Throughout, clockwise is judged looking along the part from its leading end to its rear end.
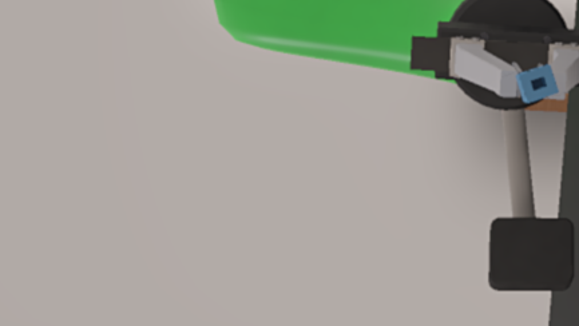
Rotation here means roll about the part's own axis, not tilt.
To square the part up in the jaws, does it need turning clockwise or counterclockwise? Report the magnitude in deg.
21° clockwise
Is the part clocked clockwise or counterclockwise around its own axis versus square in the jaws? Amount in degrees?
21° counterclockwise
